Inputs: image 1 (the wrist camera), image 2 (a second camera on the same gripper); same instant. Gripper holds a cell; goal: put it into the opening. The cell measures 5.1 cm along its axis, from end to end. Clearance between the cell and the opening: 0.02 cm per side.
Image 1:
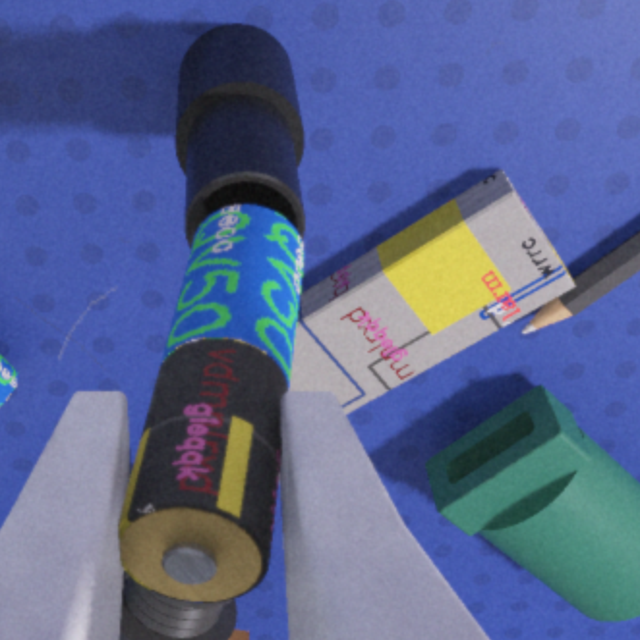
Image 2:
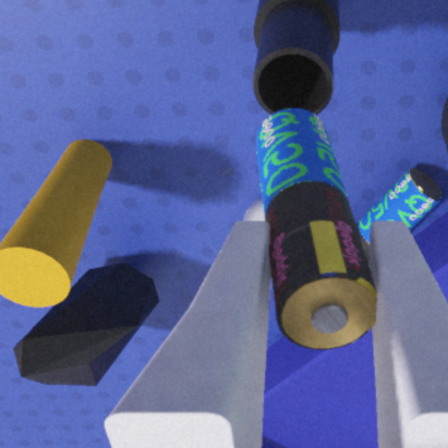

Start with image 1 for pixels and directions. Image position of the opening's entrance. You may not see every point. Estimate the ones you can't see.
[245, 228]
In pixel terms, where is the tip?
[248, 251]
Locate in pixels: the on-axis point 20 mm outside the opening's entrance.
[250, 307]
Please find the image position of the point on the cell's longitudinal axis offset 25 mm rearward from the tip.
[224, 378]
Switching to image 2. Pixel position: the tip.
[292, 140]
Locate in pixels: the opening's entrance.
[293, 86]
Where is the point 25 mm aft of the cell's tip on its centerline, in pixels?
[307, 211]
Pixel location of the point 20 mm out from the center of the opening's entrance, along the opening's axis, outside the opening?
[289, 136]
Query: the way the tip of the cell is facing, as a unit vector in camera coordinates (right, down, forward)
[-0.14, -0.56, 0.81]
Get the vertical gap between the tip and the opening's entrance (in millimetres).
14.1 mm
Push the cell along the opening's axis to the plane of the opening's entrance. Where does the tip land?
[294, 105]
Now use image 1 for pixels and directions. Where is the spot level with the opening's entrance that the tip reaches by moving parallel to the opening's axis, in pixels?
[244, 199]
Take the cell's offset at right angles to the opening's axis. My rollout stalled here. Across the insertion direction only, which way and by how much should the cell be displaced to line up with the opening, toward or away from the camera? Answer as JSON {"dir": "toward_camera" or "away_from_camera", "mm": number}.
{"dir": "away_from_camera", "mm": 4.5}
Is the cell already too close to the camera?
Yes
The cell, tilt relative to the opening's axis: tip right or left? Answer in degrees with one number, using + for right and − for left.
8
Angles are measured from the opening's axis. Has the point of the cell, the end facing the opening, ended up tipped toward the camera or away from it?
Toward the camera
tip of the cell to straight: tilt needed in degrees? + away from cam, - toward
+3°
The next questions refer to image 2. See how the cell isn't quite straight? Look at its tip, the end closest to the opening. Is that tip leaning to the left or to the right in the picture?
Left
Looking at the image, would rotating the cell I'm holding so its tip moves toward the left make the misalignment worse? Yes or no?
Yes
